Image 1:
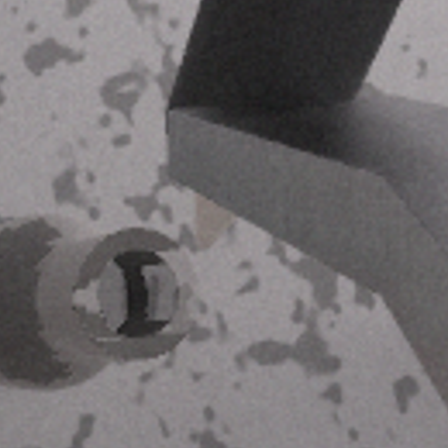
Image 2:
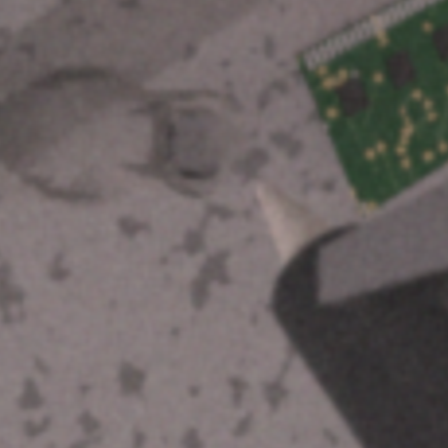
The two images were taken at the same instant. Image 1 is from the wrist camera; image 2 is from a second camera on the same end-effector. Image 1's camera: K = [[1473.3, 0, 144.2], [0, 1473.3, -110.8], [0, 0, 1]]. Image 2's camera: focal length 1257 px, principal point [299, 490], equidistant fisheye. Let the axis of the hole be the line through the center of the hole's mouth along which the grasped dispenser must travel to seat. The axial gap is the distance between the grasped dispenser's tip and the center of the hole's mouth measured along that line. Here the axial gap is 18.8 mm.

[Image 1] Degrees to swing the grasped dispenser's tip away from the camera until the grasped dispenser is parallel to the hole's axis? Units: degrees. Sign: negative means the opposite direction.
-2

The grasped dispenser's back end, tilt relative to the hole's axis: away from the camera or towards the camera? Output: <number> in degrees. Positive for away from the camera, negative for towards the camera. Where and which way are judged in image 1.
-2

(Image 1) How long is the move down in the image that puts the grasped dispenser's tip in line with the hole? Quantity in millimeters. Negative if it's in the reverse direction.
4

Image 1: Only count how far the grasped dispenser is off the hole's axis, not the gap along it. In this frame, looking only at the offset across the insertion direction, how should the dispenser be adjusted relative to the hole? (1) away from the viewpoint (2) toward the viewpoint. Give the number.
2

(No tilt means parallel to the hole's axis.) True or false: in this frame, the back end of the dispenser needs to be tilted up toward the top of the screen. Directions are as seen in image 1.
False

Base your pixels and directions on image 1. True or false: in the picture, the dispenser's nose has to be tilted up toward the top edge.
True
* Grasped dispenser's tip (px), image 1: [203, 241]
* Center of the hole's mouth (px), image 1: [138, 293]
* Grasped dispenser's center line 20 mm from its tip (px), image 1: [252, 117]
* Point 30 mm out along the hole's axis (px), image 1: [240, 285]
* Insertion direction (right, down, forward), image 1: [-0.30, 0.27, 0.91]
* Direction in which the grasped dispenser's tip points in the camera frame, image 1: [-0.18, 0.69, 0.70]
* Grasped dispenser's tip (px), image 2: [263, 186]
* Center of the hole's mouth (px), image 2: [199, 143]
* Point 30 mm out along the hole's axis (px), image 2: [331, 155]
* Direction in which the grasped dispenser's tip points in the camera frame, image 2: [-0.42, -0.69, 0.58]
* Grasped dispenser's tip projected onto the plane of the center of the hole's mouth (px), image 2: [187, 176]
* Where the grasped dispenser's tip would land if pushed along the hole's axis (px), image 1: [144, 251]

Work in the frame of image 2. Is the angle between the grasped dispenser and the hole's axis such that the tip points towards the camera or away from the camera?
Towards
